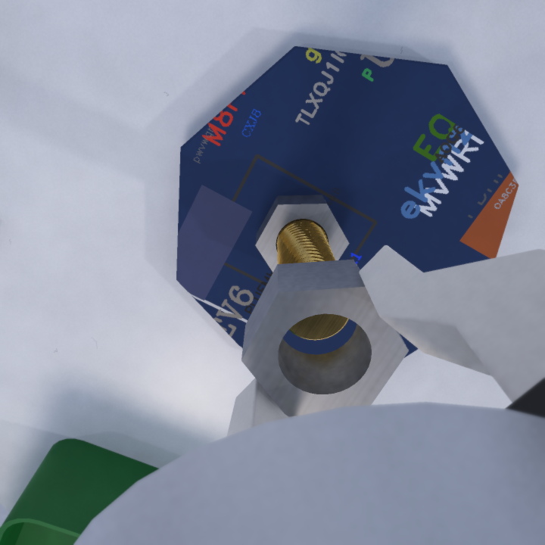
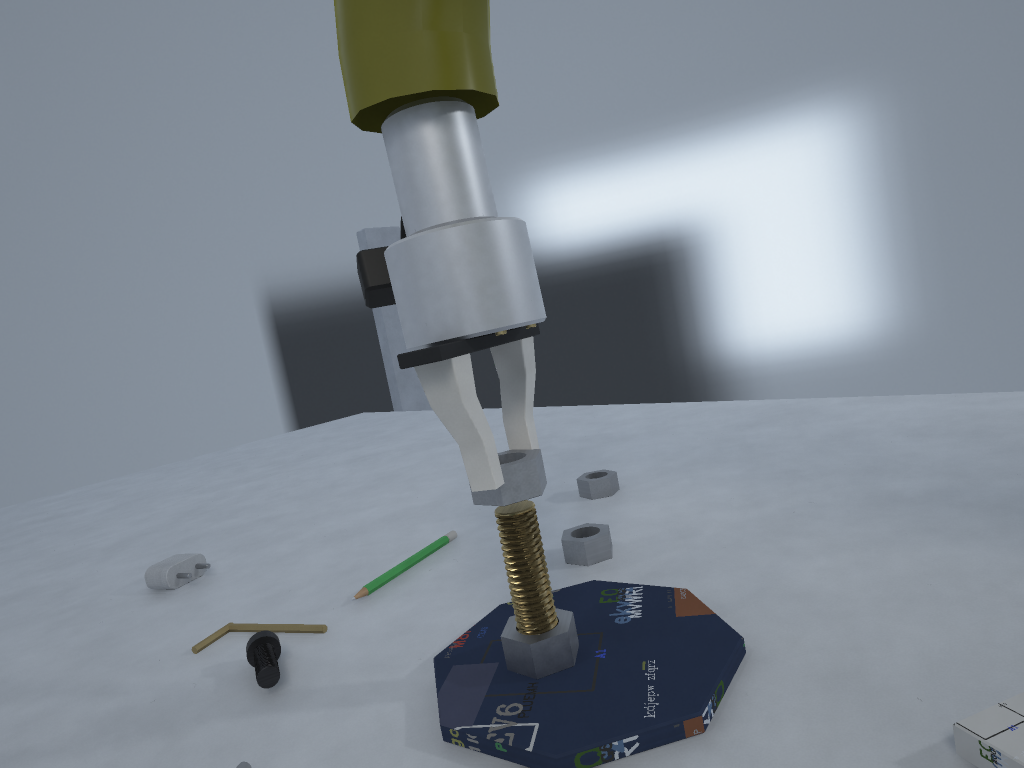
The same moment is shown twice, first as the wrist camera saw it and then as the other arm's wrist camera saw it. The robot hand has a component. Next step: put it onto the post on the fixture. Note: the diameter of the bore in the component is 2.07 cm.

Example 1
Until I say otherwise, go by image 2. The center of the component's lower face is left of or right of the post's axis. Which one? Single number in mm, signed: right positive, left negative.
-0.3
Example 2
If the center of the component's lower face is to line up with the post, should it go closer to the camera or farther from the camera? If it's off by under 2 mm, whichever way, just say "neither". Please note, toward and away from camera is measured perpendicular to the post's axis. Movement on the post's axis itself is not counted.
neither
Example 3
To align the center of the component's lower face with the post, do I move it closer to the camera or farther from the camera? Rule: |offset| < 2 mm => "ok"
ok
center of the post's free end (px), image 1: [316, 310]
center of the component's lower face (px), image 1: [317, 319]
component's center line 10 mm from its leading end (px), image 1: [321, 339]
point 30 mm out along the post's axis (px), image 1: [329, 374]
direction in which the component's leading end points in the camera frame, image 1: [0.00, -0.37, 0.93]
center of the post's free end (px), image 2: [514, 506]
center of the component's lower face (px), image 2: [511, 494]
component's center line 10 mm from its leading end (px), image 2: [507, 473]
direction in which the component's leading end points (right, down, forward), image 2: [0.19, 0.98, 0.10]
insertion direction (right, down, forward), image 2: [0.19, 0.98, 0.10]
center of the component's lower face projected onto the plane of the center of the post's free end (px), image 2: [513, 506]
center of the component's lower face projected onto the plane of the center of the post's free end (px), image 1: [315, 309]
